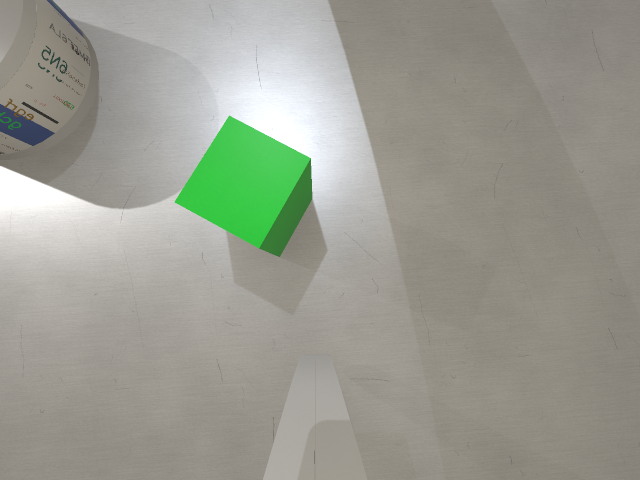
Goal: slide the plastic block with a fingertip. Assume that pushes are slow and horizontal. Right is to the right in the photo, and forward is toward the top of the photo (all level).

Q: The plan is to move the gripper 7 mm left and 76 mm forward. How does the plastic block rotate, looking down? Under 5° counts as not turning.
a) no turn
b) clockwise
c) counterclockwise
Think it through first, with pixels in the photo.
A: The push goes from (315, 358) to (301, 183).
In the photo, it goes mostly up.
The center of mass is at (259, 200). Projected to the push's height, it's at (265, 208).
The push's line passes right of the center of mass.
Pushing up, right of the center of mass, turns it counterclockwise.
Answer: c
